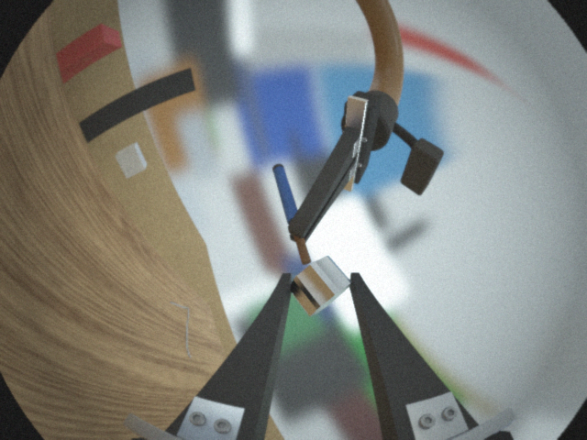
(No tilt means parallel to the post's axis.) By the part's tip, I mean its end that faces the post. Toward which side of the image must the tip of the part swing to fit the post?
Right
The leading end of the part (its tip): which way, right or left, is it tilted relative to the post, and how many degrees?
Left, 21°
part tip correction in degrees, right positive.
21
